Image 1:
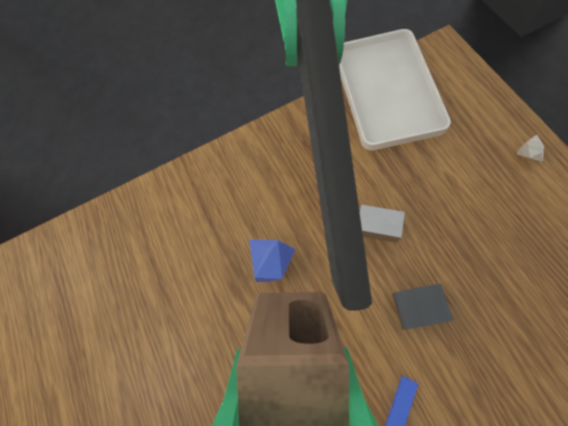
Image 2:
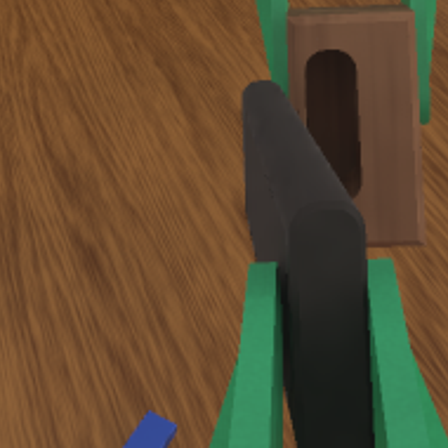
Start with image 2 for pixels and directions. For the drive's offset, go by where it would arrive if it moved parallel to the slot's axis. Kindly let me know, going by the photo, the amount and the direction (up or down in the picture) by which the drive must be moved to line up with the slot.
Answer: Up, 4.7 mm
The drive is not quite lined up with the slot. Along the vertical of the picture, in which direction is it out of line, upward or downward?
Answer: Downward
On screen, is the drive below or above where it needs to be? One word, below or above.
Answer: below
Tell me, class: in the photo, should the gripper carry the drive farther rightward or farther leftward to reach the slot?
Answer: It should carry it farther rightward.
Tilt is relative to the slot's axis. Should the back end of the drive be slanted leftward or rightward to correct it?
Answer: It should be slanted leftward.
